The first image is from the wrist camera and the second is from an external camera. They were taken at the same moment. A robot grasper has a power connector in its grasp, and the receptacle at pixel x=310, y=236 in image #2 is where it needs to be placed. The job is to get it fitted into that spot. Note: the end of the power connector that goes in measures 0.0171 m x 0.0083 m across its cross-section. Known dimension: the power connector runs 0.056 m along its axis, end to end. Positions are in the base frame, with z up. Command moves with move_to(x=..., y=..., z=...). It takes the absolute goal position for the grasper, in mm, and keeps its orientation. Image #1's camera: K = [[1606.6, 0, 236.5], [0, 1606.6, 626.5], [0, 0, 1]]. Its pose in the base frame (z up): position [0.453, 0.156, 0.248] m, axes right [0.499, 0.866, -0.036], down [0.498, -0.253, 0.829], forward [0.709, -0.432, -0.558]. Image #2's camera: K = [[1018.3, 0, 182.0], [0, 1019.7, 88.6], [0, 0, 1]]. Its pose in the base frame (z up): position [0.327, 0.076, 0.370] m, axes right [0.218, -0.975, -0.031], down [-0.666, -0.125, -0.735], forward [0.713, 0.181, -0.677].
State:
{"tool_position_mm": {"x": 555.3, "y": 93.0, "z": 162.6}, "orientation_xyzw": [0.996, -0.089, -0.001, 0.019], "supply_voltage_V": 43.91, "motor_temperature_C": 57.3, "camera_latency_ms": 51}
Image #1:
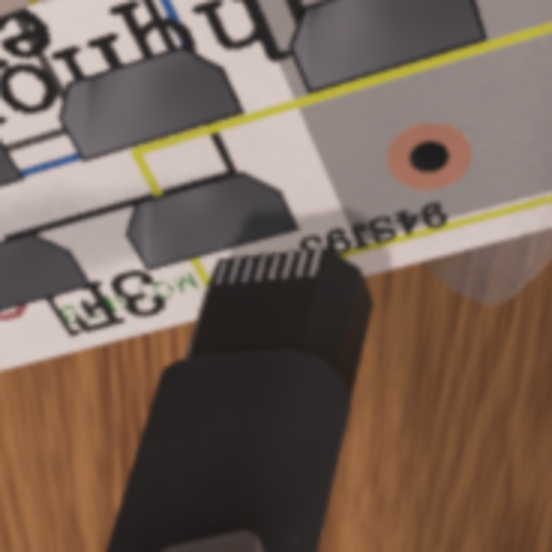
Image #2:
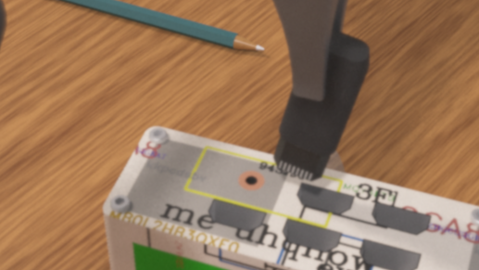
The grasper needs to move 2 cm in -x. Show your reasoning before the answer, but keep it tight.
Now at {"x": 555.3, "y": 93.0, "z": 162.6}
Move by {"x": -20.0, "y": 0.0, "z": 0.0}
x: 555.3 - 20.0 = 535.3
y: 93.0 + 0.0 = 93.0
z: 162.6 + 0.0 = 162.6
Answer: move_to(x=535.3, y=93.0, z=162.6)

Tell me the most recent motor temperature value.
57.3 C

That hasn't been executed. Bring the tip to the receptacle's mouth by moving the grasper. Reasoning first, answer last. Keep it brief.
Now at {"x": 555.3, "y": 93.0, "z": 162.6}
Move by {"x": -17.7, "y": -7.2, "z": -12.9}
x: 555.3 - 17.7 = 537.6
y: 93.0 - 7.2 = 85.8
z: 162.6 - 12.9 = 149.7
Answer: move_to(x=537.6, y=85.8, z=149.7)
